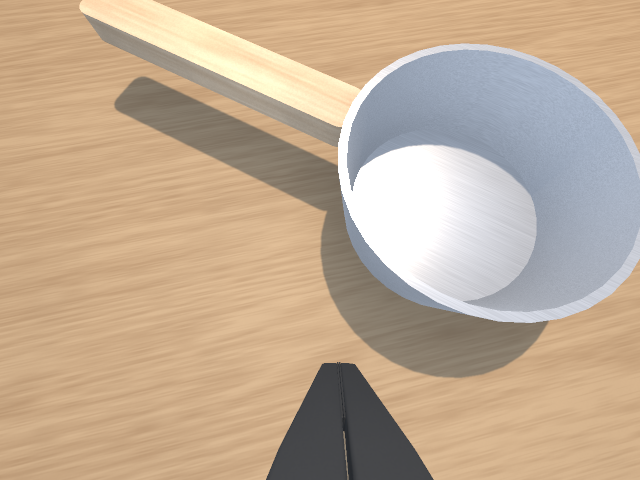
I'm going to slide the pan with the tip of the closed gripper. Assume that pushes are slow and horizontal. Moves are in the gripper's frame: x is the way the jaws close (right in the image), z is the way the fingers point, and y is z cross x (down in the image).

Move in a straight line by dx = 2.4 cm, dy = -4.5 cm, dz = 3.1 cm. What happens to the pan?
It slides along with almost no turn.

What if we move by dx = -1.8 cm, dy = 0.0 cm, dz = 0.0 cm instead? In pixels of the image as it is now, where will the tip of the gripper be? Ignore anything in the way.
(293, 367)

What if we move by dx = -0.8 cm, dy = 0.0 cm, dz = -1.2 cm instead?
(319, 390)
